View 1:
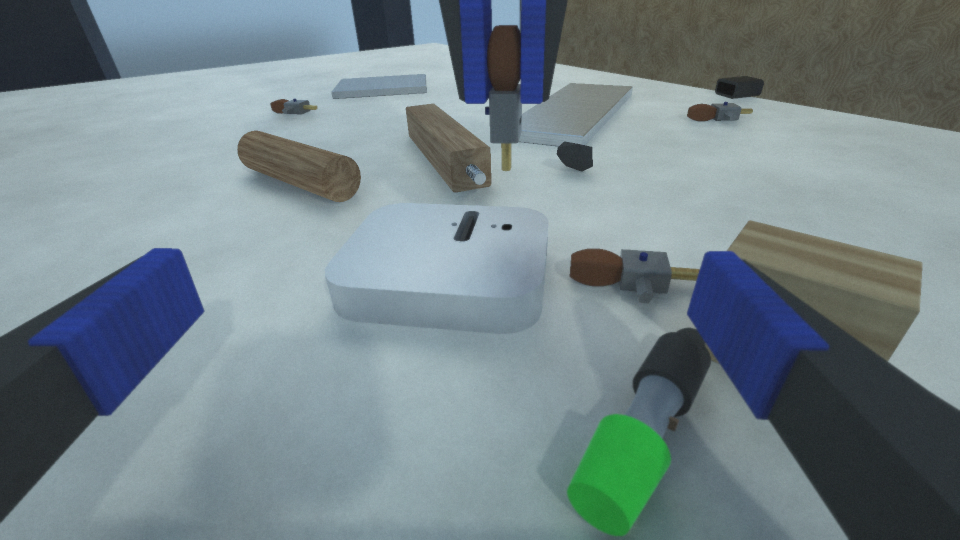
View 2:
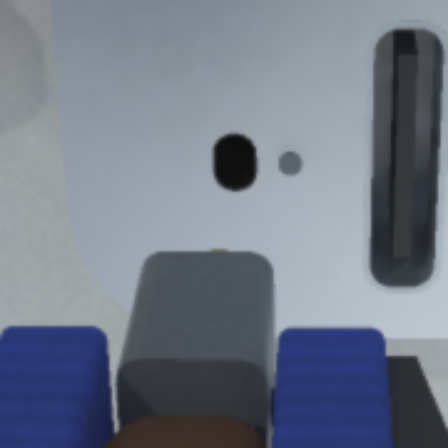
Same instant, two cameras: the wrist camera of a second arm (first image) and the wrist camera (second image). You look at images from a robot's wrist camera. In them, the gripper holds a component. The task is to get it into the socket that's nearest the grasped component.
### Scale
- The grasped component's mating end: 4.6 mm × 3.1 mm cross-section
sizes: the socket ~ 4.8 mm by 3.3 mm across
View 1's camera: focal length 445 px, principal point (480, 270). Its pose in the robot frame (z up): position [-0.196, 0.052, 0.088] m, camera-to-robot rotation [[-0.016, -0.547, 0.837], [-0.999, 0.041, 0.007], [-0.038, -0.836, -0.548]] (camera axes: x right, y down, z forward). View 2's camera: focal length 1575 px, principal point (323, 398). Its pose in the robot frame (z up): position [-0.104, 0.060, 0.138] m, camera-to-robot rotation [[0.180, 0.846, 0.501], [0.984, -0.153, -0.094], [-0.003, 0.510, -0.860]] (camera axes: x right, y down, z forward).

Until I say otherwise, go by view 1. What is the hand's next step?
It's lined up and straight, so guide it straight in.
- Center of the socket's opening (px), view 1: (506, 227)
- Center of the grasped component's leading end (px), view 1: (506, 168)
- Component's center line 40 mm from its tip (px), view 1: (505, 31)
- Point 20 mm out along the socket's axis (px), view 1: (506, 173)
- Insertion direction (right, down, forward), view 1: [0.04, 0.84, 0.55]
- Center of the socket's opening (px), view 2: (235, 162)
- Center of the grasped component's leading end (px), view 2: (219, 275)
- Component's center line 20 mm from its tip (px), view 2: (200, 419)
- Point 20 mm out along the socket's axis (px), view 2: (220, 266)
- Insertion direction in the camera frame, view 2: [0.00, -0.51, 0.86]
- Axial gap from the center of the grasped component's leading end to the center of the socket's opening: 21.6 mm
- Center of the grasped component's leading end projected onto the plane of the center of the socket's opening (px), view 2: (235, 162)
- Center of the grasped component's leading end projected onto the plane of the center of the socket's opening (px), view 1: (506, 227)
